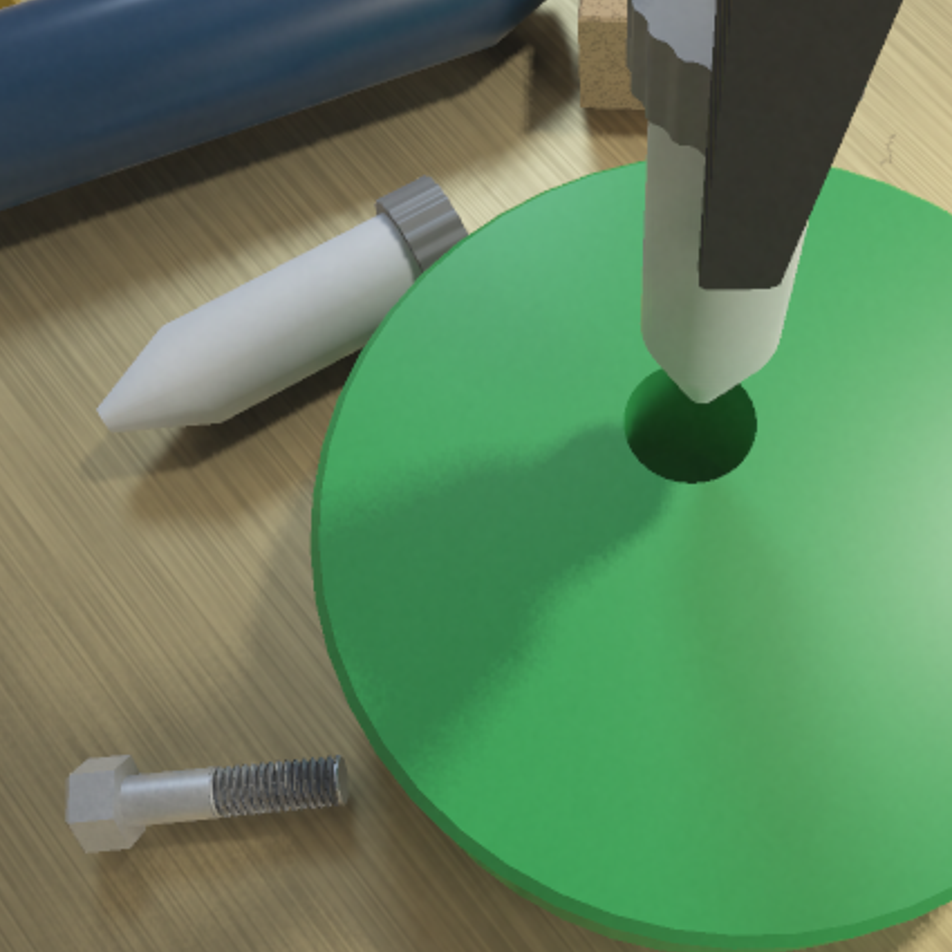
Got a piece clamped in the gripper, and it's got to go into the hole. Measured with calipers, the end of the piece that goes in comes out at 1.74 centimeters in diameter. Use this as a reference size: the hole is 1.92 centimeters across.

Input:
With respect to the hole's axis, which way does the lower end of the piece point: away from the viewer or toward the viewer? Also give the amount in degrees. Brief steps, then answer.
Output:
If it were straight, the piece would be seen about 29° from end-on
It's seen about 31° from end-on
Its tail end leans 31 - 29 = 2° away from the viewer, so its lower end points toward the viewer
So: Toward, 2°
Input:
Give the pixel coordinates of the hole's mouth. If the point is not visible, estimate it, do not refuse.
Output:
(690,422)
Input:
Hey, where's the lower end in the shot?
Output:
(701,389)
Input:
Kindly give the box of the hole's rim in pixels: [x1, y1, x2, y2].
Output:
[623, 362, 757, 483]
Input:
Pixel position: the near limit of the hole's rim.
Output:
(681,482)
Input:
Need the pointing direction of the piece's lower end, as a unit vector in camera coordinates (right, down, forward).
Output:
[0.00, 0.31, 0.95]
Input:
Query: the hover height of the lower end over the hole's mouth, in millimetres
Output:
9.6 mm
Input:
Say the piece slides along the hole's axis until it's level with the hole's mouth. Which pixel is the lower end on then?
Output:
(696,422)
